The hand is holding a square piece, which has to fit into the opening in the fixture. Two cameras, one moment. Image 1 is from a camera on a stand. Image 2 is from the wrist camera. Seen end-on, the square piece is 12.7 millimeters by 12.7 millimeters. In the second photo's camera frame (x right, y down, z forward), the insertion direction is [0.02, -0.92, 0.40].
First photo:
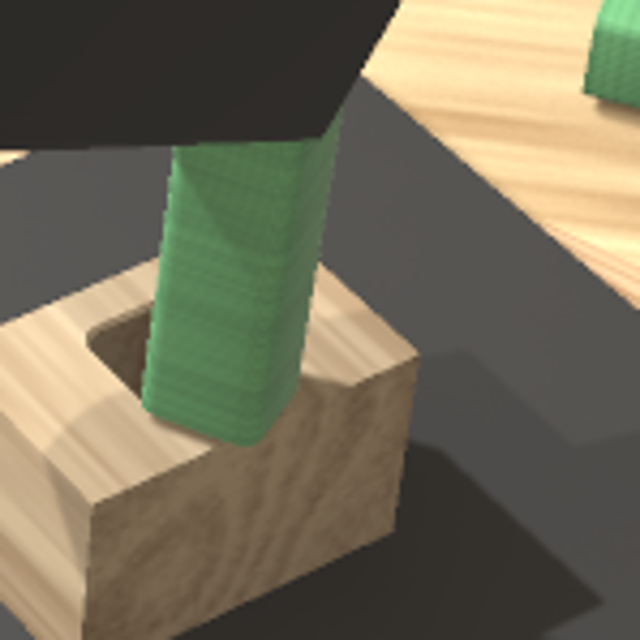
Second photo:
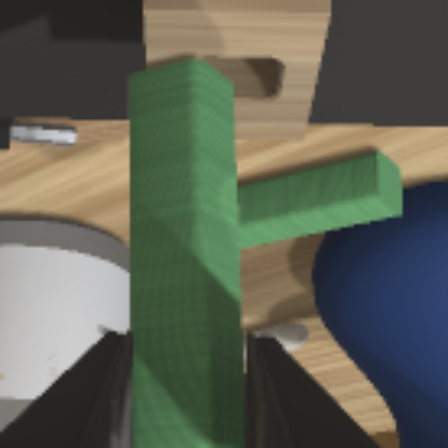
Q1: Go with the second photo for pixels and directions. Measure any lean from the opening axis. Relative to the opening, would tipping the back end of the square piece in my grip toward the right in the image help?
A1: No
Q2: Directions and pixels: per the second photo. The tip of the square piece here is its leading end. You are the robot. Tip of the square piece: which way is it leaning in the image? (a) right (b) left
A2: b
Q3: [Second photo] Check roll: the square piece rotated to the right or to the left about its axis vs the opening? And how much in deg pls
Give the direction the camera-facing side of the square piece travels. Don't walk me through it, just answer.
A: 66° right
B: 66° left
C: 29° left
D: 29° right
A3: C
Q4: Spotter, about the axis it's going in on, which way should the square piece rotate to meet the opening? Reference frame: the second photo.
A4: Clockwise
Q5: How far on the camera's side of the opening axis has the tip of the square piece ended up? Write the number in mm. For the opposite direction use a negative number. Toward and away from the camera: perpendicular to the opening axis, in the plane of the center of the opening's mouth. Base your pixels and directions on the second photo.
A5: 0.7
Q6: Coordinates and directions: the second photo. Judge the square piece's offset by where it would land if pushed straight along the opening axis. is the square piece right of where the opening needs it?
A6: no
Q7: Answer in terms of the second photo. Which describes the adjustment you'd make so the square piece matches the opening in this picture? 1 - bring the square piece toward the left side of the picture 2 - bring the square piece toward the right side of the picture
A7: 2
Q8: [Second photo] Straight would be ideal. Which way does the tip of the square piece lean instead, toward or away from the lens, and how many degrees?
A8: Toward the lens, 5°
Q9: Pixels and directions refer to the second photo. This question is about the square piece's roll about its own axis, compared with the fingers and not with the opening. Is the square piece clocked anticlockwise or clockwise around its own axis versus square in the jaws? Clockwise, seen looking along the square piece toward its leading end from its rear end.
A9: anticlockwise
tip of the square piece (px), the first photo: (219, 395)
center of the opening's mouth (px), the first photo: (174, 350)
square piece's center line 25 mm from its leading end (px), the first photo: (249, 189)
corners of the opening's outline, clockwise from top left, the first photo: (80, 336), (188, 288), (269, 365), (160, 415)
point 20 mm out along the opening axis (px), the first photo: (189, 199)
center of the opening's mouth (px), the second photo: (234, 80)
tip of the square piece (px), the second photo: (181, 81)
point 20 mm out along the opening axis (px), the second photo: (234, 202)
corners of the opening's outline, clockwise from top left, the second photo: (190, 57), (282, 59), (276, 101), (190, 99)
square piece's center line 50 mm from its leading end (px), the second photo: (189, 416)
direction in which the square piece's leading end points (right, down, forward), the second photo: [-0.02, -0.94, 0.33]
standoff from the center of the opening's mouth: 0.7 mm
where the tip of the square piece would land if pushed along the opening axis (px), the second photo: (181, 77)
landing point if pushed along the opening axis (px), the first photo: (218, 400)
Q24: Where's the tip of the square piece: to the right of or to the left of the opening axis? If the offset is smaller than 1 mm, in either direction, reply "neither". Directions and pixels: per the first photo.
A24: right
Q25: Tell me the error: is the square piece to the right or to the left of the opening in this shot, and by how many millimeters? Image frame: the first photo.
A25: To the right, 4.8 millimeters
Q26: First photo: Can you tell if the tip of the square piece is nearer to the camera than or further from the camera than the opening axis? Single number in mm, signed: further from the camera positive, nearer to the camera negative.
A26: -6.5
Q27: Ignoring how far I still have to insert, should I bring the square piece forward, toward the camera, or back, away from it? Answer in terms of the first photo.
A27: I should bring it back.
